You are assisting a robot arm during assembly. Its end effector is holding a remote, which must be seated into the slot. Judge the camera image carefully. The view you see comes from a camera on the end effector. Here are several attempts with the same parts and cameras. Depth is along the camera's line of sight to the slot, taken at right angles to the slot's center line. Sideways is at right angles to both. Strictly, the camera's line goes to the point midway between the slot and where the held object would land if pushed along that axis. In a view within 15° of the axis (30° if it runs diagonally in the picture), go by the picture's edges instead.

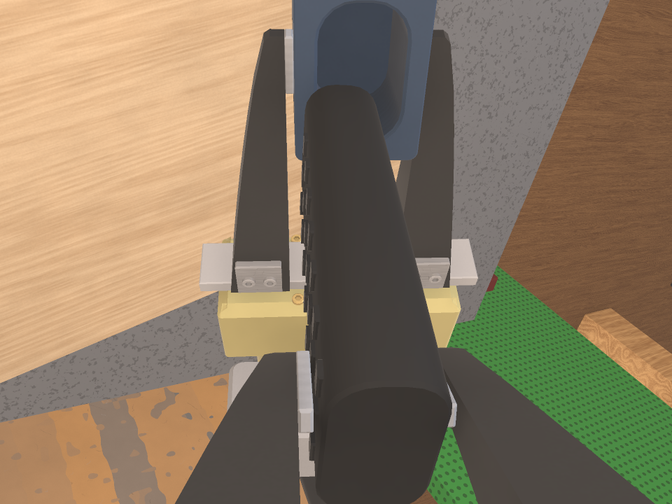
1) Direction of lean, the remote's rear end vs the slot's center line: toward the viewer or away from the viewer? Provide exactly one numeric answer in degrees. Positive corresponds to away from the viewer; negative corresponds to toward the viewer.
0

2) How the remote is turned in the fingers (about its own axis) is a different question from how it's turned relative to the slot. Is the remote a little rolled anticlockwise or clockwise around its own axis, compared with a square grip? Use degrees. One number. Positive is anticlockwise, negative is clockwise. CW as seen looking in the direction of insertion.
-3

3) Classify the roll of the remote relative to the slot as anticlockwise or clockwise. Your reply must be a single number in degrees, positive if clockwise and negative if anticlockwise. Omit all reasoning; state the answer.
3

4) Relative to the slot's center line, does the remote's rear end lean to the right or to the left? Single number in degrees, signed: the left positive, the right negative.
0

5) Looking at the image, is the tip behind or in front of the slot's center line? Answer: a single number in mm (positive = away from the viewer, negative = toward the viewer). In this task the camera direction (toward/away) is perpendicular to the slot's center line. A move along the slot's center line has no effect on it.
14.3
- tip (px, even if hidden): (337,143)
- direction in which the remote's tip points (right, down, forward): [-0.07, -0.63, 0.77]

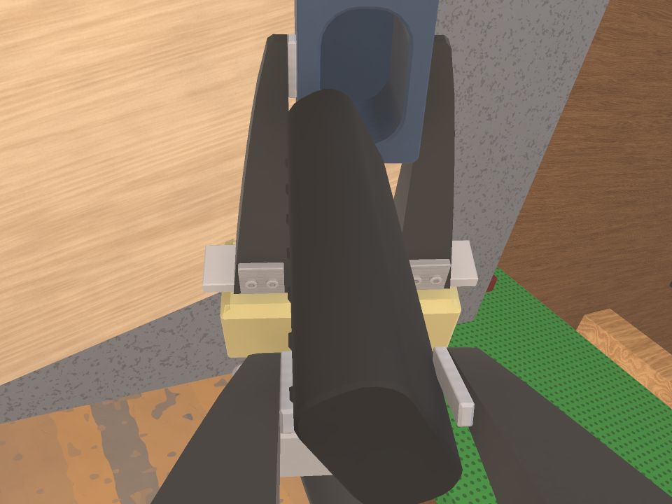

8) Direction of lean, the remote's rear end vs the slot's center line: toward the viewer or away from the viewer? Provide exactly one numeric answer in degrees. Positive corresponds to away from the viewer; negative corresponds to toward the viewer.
-1

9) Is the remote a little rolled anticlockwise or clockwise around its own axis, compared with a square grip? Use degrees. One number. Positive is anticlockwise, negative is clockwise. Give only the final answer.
28

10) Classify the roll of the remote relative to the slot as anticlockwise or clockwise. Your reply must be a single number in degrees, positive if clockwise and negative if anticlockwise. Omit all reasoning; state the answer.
-28

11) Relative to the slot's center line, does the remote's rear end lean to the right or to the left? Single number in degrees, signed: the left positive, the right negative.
0

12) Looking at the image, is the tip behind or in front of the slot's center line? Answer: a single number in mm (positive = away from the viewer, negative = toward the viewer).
12.9
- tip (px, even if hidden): (337,145)
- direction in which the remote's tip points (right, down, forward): [-0.07, -0.62, 0.78]

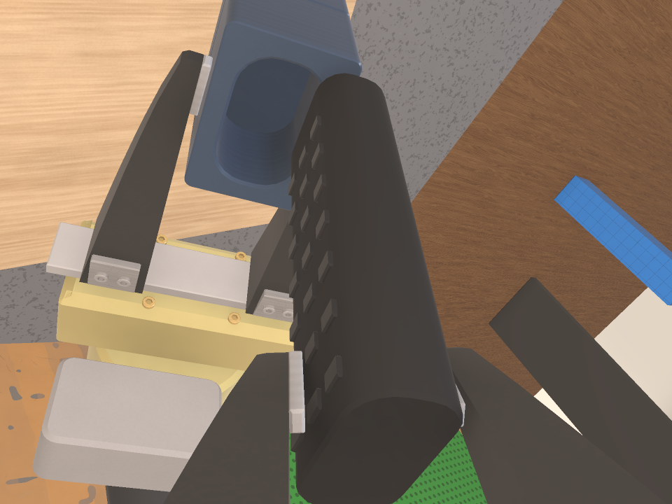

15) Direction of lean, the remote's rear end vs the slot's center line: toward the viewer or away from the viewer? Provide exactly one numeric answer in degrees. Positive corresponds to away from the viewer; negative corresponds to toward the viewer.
-1

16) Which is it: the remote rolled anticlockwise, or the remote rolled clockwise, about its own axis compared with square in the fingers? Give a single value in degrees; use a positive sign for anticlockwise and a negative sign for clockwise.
-19

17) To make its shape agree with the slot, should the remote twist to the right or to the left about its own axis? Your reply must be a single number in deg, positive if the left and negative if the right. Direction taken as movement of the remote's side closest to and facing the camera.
0

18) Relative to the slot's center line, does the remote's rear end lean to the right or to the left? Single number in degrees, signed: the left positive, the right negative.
1

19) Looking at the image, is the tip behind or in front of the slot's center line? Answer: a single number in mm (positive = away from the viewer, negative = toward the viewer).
1.6
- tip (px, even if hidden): (336,131)
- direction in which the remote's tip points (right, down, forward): [-0.06, -0.67, 0.74]

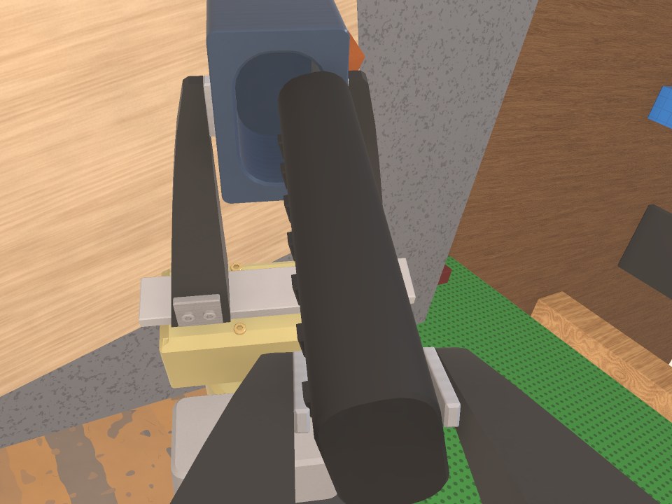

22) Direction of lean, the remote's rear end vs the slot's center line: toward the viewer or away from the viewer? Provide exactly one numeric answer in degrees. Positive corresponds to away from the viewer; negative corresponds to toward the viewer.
3

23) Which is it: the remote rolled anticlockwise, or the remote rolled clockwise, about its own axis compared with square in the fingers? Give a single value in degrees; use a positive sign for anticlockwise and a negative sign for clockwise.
13

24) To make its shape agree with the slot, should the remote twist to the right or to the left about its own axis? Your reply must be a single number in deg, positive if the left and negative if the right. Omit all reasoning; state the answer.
-13

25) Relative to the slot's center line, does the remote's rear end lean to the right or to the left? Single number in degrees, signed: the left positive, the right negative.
2

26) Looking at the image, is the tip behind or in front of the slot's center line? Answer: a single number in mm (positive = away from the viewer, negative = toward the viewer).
2.6
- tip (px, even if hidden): (321,130)
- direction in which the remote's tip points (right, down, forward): [-0.12, -0.67, 0.73]

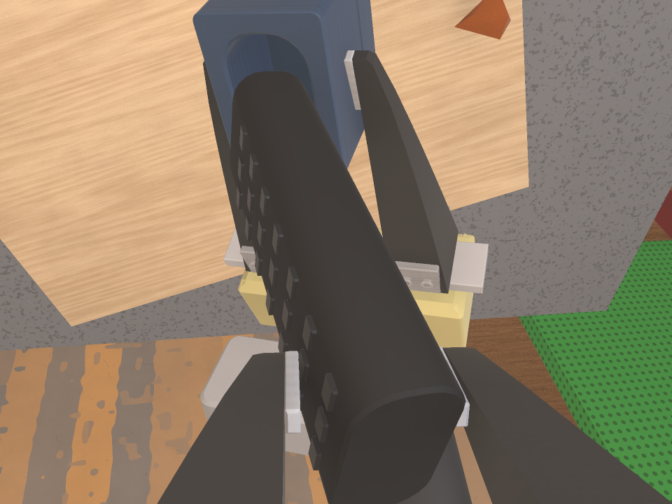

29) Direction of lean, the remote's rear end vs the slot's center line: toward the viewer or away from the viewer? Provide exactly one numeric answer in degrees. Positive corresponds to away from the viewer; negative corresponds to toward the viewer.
-19

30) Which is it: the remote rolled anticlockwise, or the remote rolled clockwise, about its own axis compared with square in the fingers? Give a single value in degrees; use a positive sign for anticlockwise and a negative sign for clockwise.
-7

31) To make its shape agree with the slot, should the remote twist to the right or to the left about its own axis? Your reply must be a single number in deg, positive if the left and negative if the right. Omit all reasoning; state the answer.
17

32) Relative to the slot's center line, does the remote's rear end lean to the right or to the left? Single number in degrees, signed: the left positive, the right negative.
-26
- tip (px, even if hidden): (266,130)
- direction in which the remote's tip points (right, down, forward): [-0.28, -0.66, 0.70]

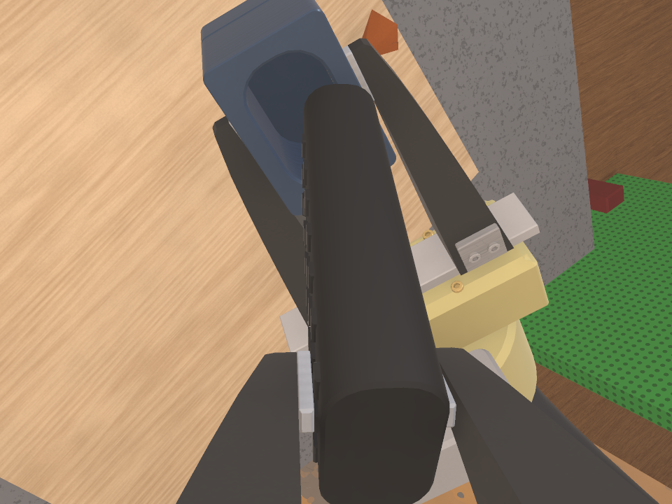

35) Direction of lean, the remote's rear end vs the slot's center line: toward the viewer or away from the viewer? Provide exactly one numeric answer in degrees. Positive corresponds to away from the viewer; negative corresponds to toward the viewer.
2

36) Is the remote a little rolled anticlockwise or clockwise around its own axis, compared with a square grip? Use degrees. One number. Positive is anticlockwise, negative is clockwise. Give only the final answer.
0

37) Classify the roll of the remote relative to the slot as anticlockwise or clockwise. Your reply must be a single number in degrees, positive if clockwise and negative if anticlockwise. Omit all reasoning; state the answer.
28

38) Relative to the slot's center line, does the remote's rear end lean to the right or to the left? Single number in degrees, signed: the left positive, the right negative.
8

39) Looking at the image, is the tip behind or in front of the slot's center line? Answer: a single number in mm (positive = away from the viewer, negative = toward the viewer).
6.3
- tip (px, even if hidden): (338,142)
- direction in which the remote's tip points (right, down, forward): [-0.07, -0.63, 0.77]

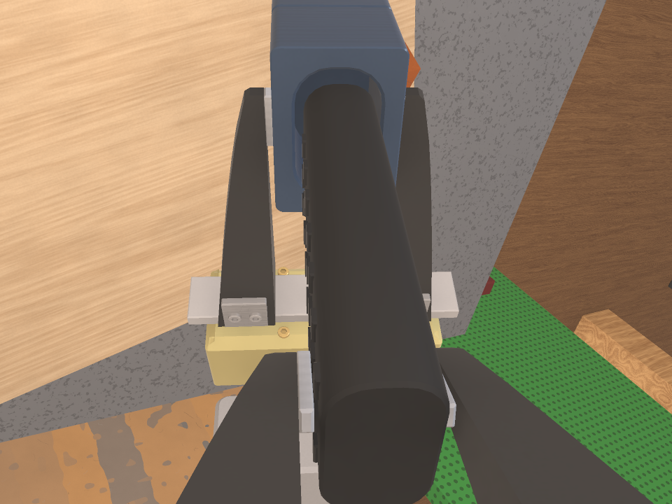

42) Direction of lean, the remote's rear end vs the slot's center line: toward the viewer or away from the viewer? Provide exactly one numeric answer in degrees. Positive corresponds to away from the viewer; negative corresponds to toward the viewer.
0

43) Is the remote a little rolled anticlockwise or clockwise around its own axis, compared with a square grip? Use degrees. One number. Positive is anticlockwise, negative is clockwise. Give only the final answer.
0

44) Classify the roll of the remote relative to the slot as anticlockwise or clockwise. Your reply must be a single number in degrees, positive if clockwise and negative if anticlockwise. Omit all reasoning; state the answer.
0

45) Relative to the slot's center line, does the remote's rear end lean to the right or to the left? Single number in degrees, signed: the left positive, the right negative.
0

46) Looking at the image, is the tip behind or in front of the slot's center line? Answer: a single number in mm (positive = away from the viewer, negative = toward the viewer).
0.0
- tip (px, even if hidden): (338,142)
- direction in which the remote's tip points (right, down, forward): [-0.07, -0.63, 0.77]

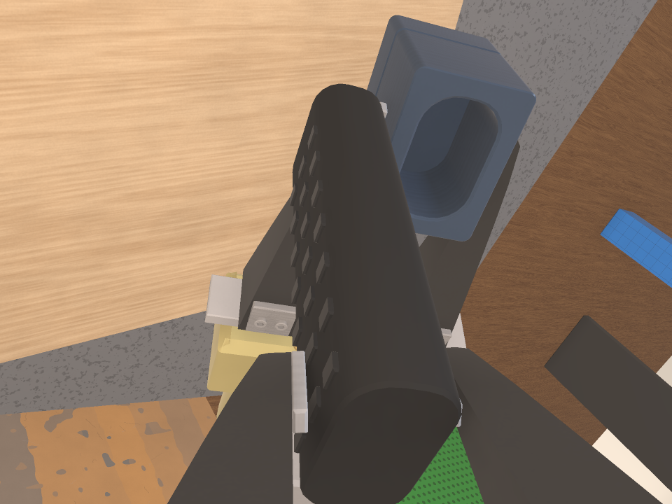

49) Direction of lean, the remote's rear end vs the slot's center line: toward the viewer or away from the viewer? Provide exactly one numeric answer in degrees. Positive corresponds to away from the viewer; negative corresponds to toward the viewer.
2

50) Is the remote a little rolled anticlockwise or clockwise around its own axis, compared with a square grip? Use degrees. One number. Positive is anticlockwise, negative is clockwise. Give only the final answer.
-16

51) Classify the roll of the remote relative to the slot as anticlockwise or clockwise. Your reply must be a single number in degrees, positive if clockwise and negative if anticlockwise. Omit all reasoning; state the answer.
2

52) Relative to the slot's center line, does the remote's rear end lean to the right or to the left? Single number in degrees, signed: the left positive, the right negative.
2

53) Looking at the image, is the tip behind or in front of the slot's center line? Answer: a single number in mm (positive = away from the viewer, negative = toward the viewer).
-19.1
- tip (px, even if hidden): (335,142)
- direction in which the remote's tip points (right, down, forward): [-0.07, -0.63, 0.77]
